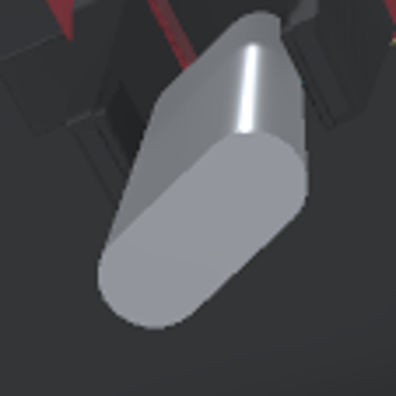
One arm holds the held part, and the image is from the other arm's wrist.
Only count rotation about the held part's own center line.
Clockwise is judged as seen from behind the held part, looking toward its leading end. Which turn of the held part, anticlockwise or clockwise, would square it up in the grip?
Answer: Anticlockwise

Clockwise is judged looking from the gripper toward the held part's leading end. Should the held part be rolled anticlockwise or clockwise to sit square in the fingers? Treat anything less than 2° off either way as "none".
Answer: Anticlockwise

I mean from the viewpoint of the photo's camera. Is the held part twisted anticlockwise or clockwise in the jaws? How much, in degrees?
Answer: Anticlockwise, 19°

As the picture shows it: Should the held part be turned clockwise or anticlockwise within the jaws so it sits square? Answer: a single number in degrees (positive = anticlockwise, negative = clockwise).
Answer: -19
